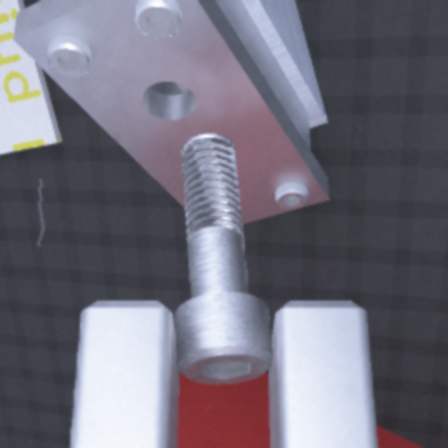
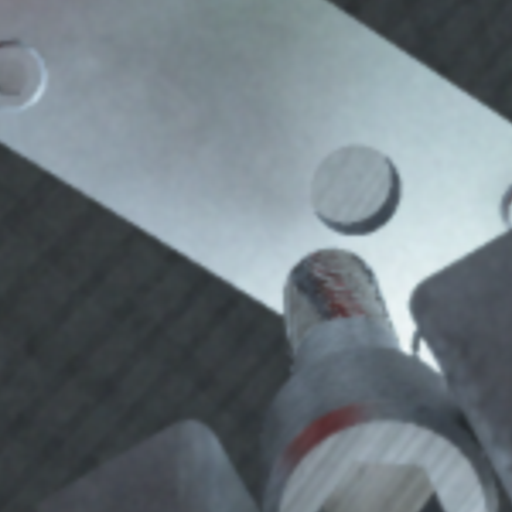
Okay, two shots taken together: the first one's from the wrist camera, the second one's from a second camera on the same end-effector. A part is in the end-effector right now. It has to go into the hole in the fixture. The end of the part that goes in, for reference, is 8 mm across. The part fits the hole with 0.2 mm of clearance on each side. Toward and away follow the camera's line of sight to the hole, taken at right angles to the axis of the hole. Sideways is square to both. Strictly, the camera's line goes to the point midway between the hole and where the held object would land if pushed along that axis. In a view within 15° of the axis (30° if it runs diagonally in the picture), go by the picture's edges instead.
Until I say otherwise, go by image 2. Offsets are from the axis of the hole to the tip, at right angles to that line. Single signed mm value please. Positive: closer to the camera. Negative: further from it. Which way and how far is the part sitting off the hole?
-3.0
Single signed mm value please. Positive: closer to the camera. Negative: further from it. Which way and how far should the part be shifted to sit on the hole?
3.0
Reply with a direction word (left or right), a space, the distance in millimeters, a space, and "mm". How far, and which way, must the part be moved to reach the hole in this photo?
right 6.3 mm
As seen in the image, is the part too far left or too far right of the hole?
Too far left
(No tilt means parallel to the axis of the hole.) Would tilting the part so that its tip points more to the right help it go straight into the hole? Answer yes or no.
no
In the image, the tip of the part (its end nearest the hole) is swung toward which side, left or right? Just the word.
right
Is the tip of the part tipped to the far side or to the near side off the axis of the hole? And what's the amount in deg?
0°
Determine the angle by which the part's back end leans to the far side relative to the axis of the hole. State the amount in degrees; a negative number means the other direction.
0
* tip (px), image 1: [208, 150]
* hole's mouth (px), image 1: [169, 101]
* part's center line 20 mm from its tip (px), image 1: [218, 272]
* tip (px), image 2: [331, 293]
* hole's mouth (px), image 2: [355, 190]
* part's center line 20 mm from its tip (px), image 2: [355, 401]
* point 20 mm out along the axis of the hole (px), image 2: [400, 249]
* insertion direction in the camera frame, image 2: [-0.12, -0.08, 0.99]
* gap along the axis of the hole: 11.6 mm
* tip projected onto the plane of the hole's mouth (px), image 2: [312, 254]
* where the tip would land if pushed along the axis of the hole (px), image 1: [208, 86]
